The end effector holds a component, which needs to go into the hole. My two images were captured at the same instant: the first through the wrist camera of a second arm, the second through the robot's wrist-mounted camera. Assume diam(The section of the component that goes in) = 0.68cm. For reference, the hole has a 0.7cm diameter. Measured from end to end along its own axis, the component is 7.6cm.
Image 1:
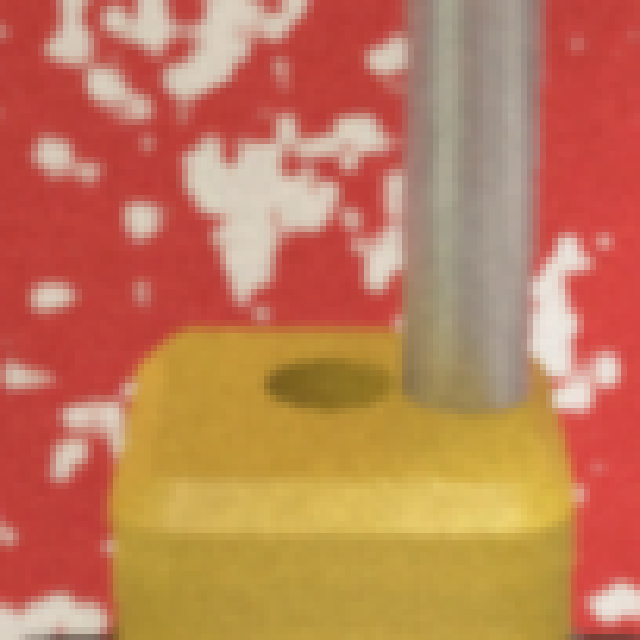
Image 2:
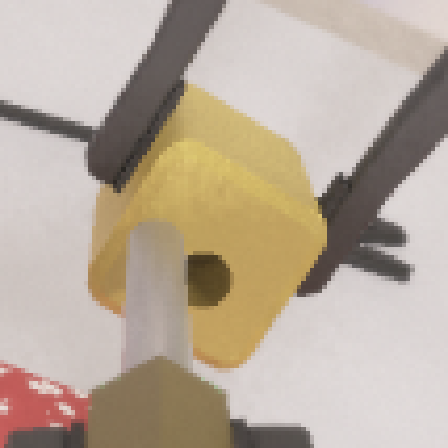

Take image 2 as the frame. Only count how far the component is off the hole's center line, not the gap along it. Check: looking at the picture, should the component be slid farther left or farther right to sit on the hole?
Farther right
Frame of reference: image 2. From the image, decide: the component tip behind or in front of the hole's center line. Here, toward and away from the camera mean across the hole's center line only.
in front
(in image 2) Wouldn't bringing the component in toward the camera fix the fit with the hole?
No
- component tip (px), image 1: [465, 387]
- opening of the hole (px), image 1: [330, 383]
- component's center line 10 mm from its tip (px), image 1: [469, 205]
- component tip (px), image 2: [155, 246]
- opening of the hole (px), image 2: [203, 280]
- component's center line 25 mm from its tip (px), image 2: [156, 319]
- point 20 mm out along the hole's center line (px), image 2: [209, 340]
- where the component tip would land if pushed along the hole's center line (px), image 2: [155, 245]
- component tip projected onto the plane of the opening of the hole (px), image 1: [465, 389]
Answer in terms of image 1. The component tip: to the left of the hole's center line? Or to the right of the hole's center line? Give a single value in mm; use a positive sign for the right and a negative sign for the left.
7.1
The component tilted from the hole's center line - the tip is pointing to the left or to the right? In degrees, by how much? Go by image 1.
0.0 degrees
